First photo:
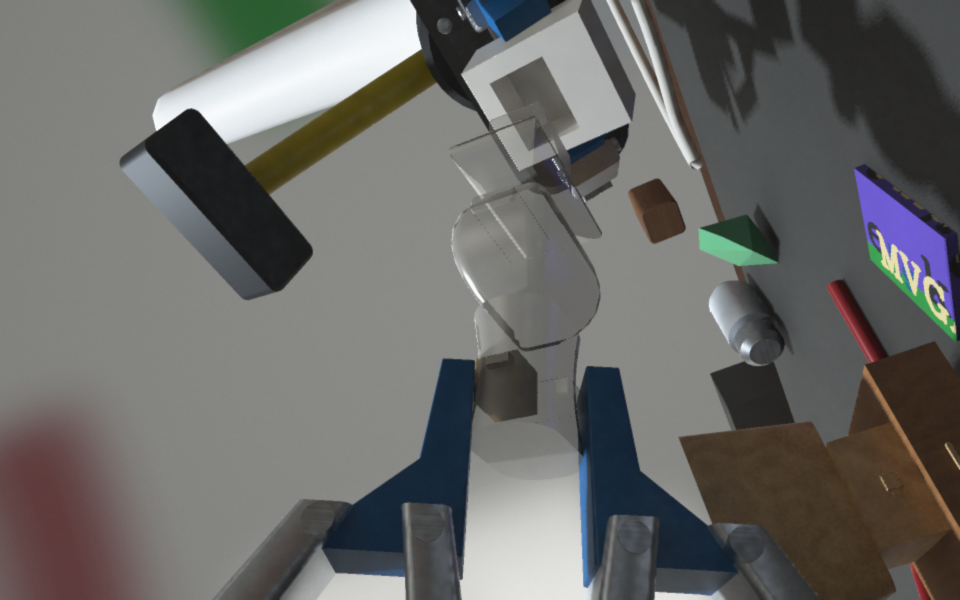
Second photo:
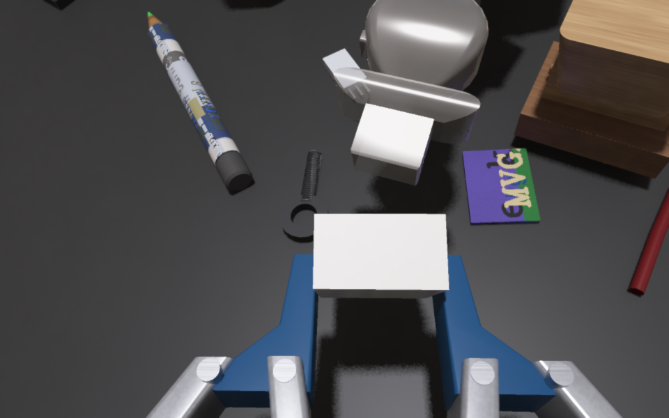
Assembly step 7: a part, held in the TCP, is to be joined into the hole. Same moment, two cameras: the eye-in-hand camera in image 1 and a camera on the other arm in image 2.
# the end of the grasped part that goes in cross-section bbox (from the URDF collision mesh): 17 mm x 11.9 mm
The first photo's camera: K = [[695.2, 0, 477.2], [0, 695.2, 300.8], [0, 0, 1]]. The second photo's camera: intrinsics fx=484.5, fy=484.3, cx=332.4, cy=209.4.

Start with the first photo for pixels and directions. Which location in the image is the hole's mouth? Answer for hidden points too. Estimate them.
(535,106)

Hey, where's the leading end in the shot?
(530,136)

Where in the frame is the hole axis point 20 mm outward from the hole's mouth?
(520,143)

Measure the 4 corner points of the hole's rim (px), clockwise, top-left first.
(489,83), (542,56), (580,128), (528,151)

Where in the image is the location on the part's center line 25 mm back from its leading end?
(529,219)

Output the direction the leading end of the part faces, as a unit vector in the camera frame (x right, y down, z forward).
[0.05, -0.81, 0.59]

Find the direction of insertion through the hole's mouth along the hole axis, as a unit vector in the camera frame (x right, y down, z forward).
[0.22, -0.62, 0.75]

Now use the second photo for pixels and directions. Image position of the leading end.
(384,169)

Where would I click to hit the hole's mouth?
(378,225)

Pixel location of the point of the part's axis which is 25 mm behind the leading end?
(411,82)

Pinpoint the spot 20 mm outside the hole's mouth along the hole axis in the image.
(377,146)

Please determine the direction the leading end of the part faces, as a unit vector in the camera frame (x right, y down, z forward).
[-0.31, 0.92, -0.22]

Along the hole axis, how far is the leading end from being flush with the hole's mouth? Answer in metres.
0.0142 m

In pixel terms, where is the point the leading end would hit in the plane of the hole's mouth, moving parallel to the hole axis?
(385,225)

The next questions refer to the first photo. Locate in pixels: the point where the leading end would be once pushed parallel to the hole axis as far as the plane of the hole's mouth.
(540,110)

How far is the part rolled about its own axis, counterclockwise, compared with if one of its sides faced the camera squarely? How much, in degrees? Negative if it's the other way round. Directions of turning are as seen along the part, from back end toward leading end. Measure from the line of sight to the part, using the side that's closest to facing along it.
25.2

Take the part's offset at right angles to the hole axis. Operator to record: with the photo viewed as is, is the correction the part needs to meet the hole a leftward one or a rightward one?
Leftward

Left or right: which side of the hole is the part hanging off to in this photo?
right

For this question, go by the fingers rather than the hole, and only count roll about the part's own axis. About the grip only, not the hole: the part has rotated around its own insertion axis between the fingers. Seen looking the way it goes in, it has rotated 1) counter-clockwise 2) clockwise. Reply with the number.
1

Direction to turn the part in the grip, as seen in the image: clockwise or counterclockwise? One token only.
clockwise

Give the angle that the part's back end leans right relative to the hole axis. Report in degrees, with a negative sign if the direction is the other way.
13.3

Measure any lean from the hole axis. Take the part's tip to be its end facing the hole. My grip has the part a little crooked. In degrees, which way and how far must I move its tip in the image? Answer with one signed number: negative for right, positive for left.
-13.3°

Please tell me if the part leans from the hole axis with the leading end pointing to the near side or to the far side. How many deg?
near side, 11.3 degrees

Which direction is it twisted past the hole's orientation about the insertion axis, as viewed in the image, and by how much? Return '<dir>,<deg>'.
clockwise,5.7

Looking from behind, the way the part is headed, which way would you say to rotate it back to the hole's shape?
Counterclockwise.

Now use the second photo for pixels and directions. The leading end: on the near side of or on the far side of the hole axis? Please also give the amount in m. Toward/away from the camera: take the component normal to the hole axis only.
far side, 0.0008 m

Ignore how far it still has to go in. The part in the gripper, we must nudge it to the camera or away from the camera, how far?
To the camera, 0.8 mm.
